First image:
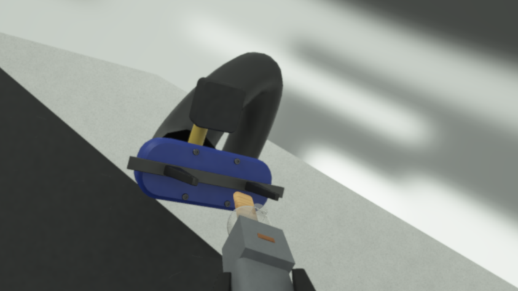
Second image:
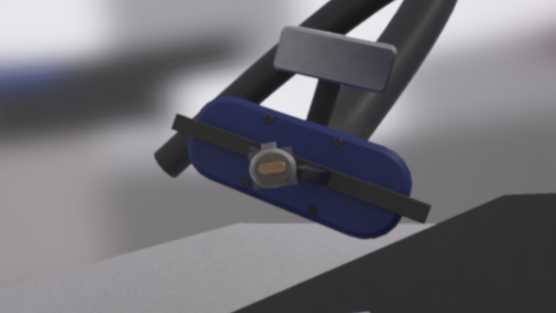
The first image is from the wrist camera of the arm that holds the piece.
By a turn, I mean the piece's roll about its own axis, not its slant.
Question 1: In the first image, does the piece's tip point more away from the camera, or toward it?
away

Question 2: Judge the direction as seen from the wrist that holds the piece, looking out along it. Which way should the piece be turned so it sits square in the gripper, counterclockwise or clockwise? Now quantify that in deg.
counterclockwise, 29 degrees

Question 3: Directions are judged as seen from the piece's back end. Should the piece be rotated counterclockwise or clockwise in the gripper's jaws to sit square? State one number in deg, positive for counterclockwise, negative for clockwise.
29

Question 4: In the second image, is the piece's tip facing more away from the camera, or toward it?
toward

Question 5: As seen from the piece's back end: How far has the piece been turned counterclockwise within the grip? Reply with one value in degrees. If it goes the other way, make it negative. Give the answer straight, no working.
-29
